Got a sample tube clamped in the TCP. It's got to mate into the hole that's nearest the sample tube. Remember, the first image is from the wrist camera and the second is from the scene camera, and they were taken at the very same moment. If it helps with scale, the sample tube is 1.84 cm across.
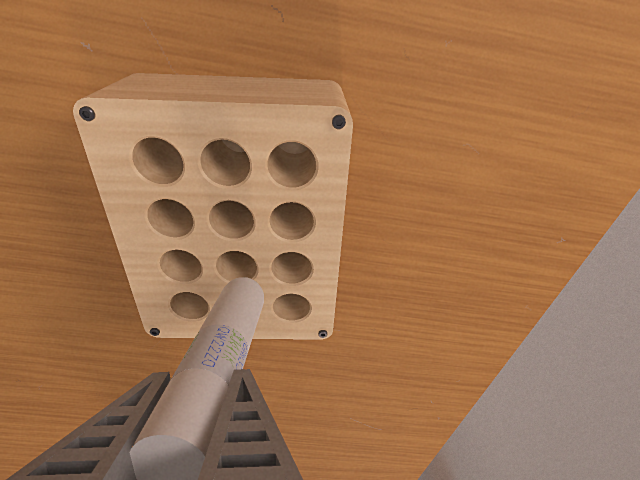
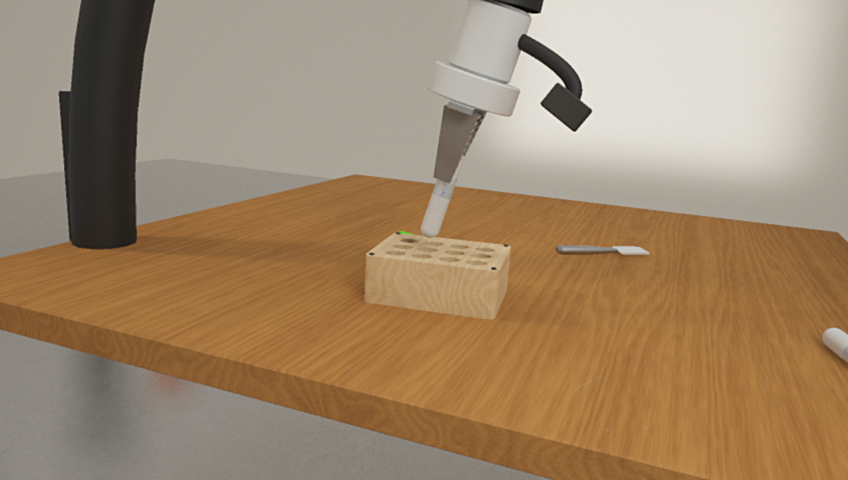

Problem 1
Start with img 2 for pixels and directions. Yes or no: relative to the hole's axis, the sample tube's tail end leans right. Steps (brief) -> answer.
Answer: Tip at (427, 237)
50 mm back along its center line: (443, 189)
If it were straight, that would be at (430, 186)
The difference has a component of 13.6 px right
At about 1.04 px/mm, that's 13.6 / 1.04 = 13.1 mm
Its tail end leans asin(13.1 / 50) = 15° that way, so its tip points left
=> Yes

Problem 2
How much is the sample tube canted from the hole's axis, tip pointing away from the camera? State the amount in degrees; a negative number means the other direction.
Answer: 0

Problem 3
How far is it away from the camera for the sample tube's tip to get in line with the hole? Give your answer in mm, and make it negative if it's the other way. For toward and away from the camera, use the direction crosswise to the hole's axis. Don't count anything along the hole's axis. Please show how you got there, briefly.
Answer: Img 2: tip at (427, 237), hole at (428, 249)
Img 1: tip at (246, 288), hole at (236, 268)
Let g be the gap along the axis, d the offset away from img 2's camera, and s the offset to the right in img 2
s ≈ -1.9 mm
In img 2 it looks 11.8 mm out along the axis: 0.97 g + 0.25 d = 11.8
In img 1 it looks 6.8 mm across the axis (right is positive): -0.88 d - 0.47 s = 6.8
Solving: g = 13.9 mm, d = -6.7 mm
=> +6.7

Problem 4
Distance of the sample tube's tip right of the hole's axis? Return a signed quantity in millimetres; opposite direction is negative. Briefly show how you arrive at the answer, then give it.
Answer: Tip at (427, 237), hole at (428, 249)
Gap along the axis ≈ 13.9 mm
Pushed straight in, it lands at (426, 250)
Its miss has a component of 1.9 px left
Scale that way ≈ 1.01 px/mm
Offset = 1.9 / 1.01 = 1.9 mm
=> -1.9
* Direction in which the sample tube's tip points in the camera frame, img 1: [0.03, -0.33, 0.94]
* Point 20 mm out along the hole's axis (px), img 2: (429, 229)
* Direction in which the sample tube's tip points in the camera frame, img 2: [-0.32, 0.92, 0.23]
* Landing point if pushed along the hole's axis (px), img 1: (250, 269)
